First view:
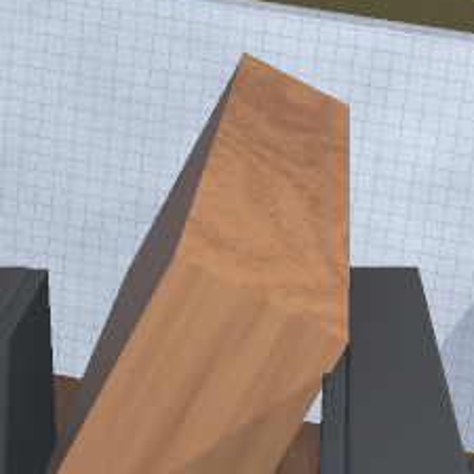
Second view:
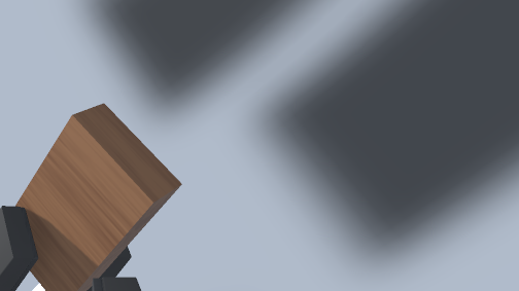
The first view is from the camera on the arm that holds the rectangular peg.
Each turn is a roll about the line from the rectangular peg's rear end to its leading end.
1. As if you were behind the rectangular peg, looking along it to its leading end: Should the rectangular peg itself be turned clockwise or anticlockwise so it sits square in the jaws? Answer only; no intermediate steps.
anticlockwise

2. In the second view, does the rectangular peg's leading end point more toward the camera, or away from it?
toward

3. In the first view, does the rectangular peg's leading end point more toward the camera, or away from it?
away
